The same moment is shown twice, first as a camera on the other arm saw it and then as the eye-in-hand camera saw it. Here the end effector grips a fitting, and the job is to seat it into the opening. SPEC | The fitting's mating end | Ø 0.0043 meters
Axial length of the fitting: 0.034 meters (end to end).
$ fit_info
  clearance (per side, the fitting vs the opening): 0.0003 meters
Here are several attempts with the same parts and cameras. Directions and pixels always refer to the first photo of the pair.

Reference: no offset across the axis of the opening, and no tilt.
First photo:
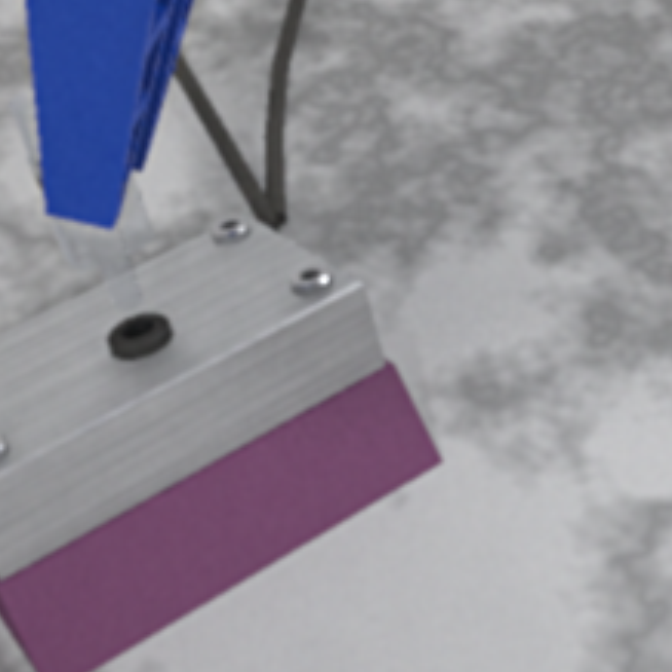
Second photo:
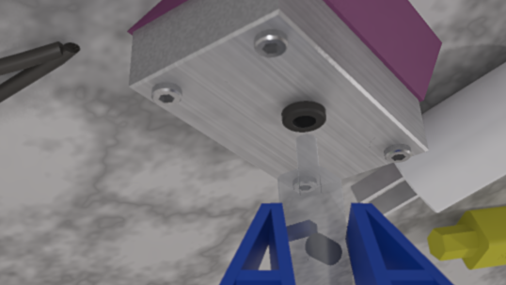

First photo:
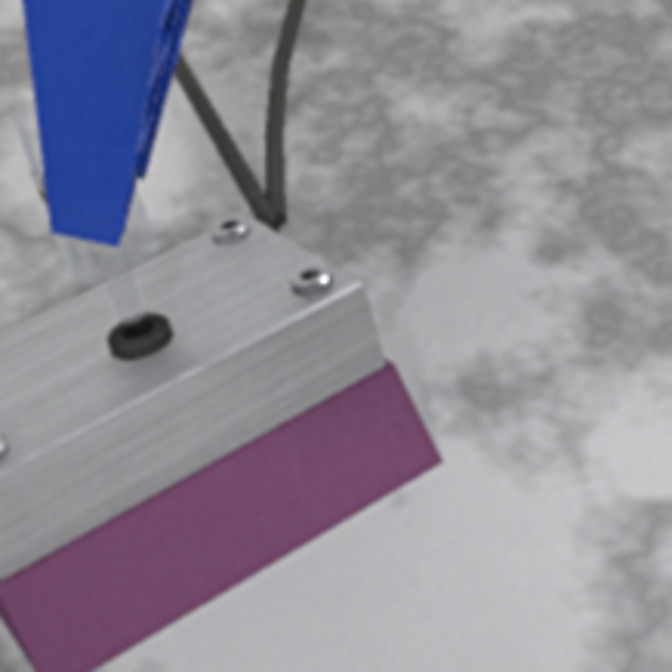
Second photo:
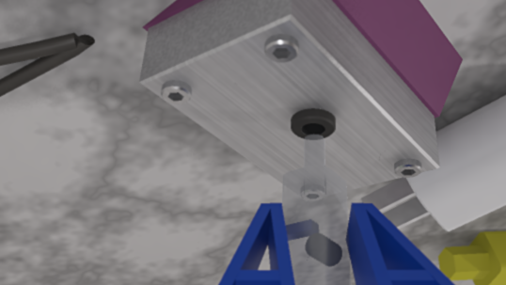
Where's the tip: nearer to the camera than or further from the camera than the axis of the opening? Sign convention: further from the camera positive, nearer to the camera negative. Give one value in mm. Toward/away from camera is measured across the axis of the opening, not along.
-0.2

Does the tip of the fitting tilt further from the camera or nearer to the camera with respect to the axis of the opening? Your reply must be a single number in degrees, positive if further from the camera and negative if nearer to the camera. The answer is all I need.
0

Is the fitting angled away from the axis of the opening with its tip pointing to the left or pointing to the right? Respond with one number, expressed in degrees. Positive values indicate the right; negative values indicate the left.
0

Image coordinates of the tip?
[132, 315]

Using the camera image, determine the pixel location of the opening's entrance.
[137, 328]

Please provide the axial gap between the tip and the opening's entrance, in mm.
2.4 mm

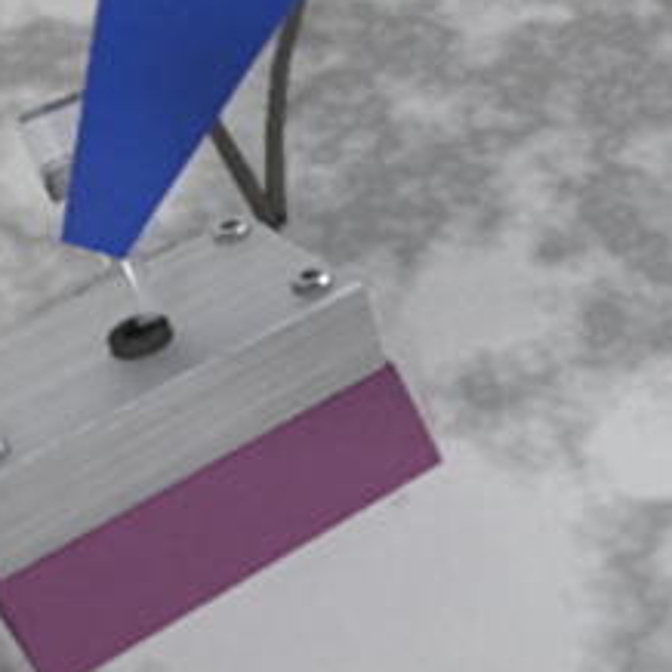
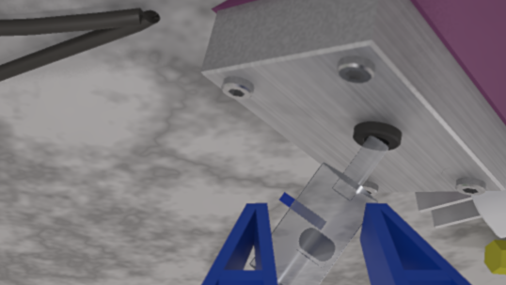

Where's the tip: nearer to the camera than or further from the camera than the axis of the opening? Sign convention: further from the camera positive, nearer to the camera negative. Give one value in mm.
-1.2

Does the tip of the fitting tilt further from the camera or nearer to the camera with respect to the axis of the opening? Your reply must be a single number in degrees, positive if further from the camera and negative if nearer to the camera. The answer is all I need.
-28

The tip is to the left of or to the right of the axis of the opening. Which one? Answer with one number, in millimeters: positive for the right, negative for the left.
2.6

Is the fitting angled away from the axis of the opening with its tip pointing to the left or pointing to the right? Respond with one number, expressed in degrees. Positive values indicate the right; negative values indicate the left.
5

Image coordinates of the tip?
[153, 319]

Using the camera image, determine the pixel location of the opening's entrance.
[137, 328]

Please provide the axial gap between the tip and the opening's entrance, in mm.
1.1 mm

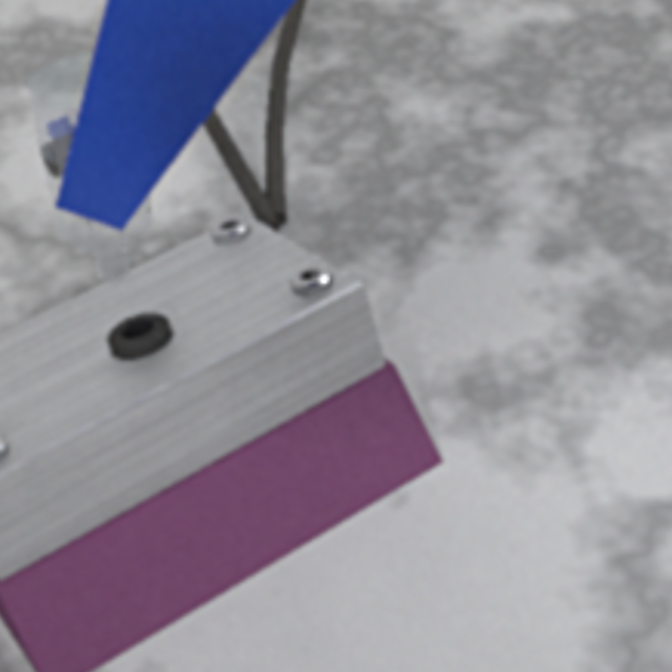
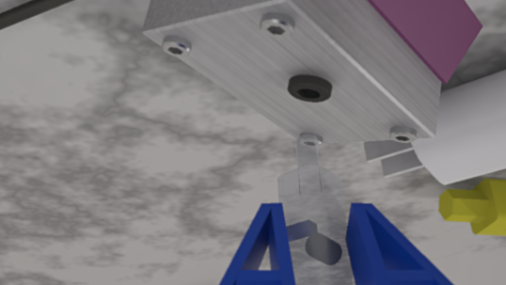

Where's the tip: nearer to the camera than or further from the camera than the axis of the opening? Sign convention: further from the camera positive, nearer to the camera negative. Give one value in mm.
-0.9

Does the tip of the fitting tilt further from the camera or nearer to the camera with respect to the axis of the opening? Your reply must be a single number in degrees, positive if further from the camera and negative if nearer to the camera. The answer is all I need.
16

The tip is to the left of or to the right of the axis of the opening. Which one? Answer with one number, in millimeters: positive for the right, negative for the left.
-0.6

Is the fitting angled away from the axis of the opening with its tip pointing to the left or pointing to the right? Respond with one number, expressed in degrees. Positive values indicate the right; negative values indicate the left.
-6

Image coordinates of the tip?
[114, 272]

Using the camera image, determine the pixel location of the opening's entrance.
[137, 328]

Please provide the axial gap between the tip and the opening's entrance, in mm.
10.2 mm

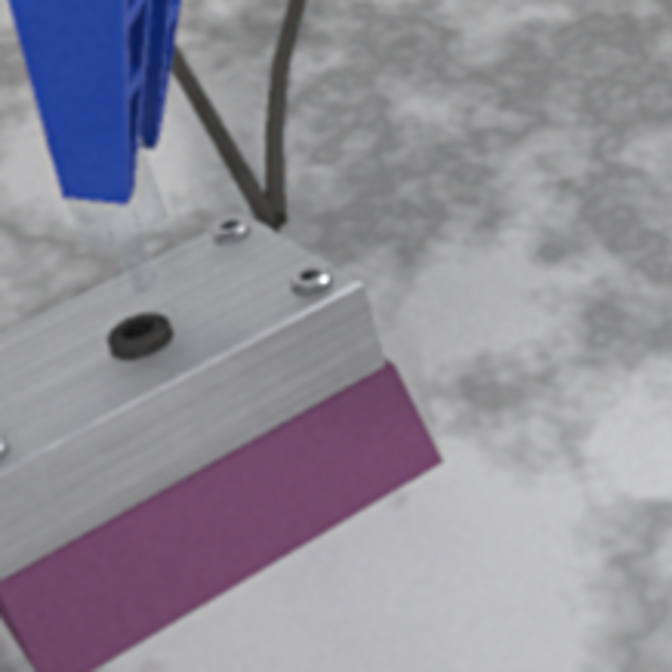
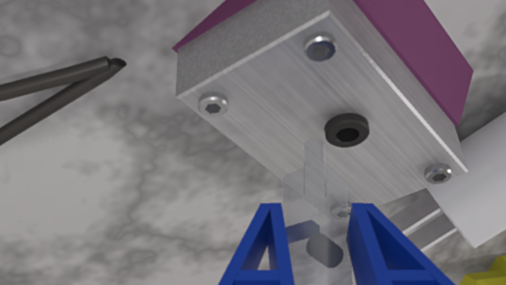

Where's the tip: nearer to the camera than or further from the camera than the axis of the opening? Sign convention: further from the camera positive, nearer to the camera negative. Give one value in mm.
6.9

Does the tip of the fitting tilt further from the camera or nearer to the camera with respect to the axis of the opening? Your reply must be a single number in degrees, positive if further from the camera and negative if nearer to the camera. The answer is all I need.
-5

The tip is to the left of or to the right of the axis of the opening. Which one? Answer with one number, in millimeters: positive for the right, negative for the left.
3.0

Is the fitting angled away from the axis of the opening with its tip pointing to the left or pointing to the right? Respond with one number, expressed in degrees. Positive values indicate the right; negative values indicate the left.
1

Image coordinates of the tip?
[145, 286]

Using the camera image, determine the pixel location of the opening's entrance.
[137, 328]

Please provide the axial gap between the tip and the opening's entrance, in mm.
2.6 mm
